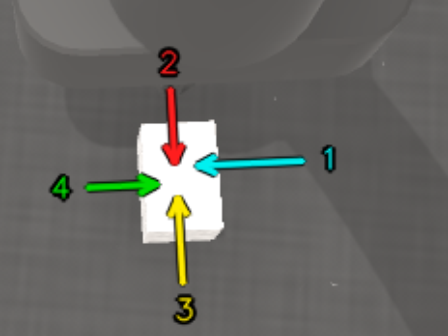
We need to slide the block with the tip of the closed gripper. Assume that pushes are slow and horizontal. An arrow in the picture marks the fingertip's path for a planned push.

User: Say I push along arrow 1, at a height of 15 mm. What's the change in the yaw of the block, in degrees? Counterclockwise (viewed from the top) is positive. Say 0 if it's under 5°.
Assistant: 12
